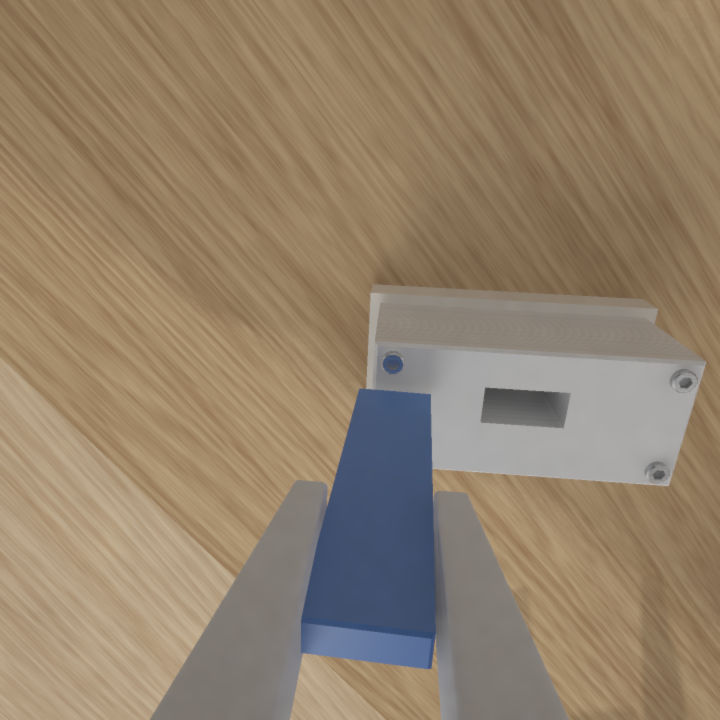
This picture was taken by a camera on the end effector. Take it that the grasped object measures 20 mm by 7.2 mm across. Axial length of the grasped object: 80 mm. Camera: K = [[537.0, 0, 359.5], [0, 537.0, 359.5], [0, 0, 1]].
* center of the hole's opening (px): [524, 408]
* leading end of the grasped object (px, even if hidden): [394, 401]
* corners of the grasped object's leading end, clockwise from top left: [361, 389], [428, 394], [426, 414], [360, 408]
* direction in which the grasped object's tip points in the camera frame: [0.11, -0.37, 0.92]
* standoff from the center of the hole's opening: 0.50 cm
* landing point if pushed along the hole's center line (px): [394, 394]
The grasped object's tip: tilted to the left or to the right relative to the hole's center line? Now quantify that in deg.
2° right
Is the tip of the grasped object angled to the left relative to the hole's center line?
no
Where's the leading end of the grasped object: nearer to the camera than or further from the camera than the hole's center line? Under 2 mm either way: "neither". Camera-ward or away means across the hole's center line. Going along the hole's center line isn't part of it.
nearer
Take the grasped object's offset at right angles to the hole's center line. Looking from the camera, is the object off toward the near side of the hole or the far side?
Near side
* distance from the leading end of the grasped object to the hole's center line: 3.77 cm
